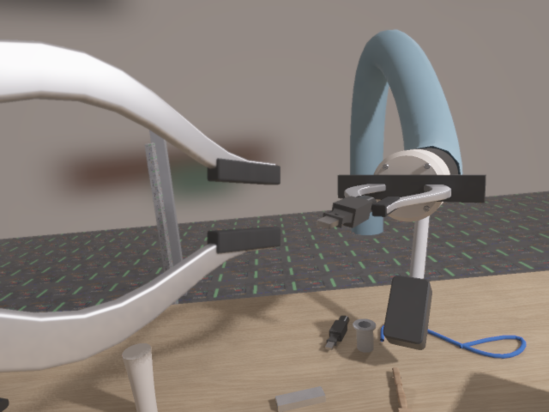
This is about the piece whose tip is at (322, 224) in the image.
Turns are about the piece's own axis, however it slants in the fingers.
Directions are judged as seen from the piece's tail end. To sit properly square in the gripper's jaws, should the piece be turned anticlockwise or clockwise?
clockwise

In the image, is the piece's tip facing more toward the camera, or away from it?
toward

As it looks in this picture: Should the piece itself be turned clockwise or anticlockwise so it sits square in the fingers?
anticlockwise

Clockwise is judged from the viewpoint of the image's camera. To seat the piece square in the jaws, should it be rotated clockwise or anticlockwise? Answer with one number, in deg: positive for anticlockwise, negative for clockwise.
12

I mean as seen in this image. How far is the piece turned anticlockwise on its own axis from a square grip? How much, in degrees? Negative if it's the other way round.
-12
